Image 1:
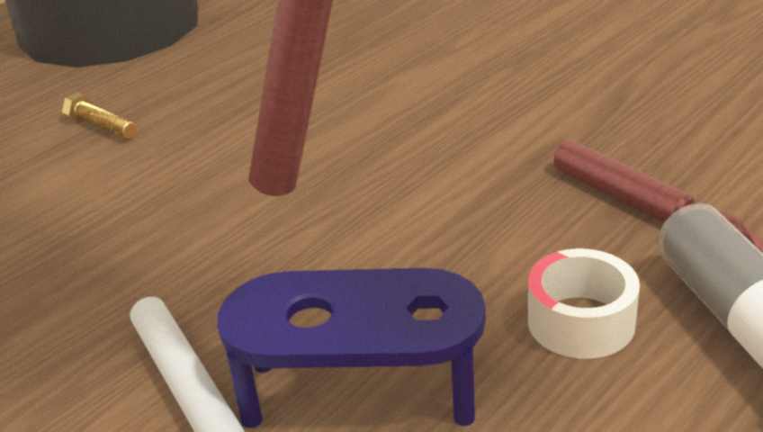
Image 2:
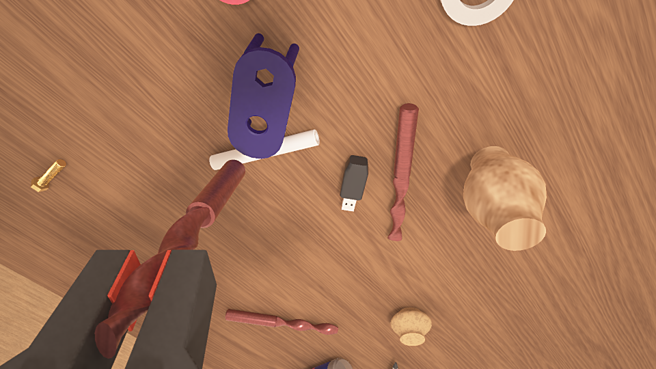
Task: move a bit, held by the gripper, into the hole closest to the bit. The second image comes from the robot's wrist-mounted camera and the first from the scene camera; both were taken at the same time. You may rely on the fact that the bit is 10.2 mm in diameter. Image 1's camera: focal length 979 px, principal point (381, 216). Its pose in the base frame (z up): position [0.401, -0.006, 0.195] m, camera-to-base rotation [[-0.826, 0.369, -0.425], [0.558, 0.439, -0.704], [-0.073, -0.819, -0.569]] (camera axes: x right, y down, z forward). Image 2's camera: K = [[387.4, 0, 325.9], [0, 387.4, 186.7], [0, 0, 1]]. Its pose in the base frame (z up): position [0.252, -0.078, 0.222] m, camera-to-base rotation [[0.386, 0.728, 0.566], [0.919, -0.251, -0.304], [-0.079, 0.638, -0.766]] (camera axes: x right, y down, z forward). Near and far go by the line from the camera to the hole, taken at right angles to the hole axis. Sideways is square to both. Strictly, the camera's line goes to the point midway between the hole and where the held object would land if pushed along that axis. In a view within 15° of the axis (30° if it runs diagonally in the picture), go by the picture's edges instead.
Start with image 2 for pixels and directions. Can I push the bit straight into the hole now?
No. Tilt the bit's rear end 6° to the right and 16° further from the camera, pivoting on its leading end. Shift the bit 1 mm to the right and 5 mm nearer to the camera. Then guide it straight in.
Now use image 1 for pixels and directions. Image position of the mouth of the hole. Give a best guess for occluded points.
(309, 309)
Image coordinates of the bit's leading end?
(271, 185)
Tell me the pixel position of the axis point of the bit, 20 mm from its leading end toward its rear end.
(286, 102)
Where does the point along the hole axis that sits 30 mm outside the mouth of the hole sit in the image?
(292, 200)
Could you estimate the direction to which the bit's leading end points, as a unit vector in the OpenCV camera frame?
[-0.21, 0.82, 0.53]
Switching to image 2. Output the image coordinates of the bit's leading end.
(234, 169)
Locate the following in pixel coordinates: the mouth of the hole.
(256, 125)
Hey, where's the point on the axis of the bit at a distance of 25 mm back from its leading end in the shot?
(218, 191)
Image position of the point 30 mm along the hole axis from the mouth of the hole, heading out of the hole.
(242, 159)
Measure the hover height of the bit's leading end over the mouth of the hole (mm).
33
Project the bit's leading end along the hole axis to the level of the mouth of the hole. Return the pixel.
(251, 131)
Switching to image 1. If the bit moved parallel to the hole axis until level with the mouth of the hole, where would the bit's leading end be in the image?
(291, 303)
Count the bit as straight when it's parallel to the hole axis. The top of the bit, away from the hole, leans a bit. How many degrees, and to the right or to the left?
17° to the right
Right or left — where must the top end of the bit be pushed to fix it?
It must be pushed to the left.
